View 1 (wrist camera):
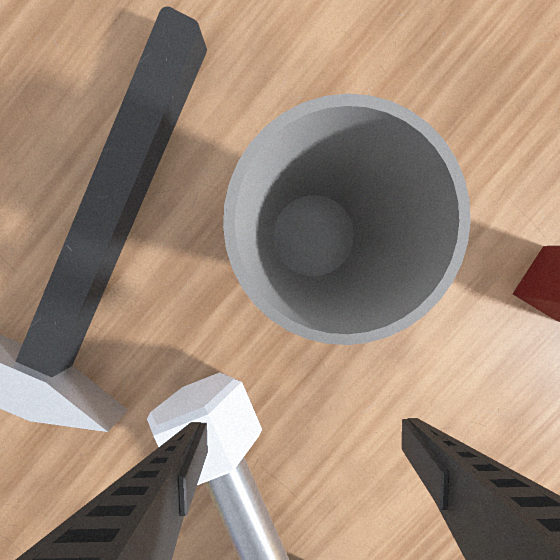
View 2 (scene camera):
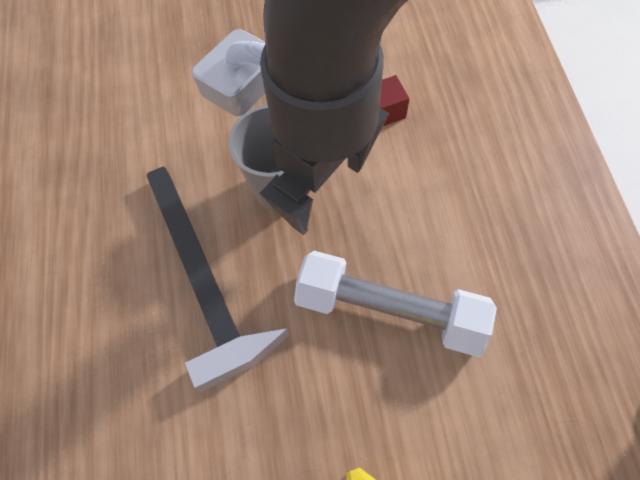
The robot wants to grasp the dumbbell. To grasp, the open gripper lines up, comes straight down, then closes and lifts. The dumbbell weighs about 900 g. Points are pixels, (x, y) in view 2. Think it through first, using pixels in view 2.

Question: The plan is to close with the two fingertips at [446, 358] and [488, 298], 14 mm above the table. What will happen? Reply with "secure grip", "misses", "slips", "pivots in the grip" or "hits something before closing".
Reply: Way in: clear.
The fingers overlap it by 34 mm from their tips.
Width at the pads: 61 mm
Once gripped, the pads press on it about 10° from head-on.
Weight: about 900 g
Center of mass: [392, 301], 70 mm horizontally from the middle of where it's gripped
That's more twist than the pads can resist.
Answer: pivots in the grip
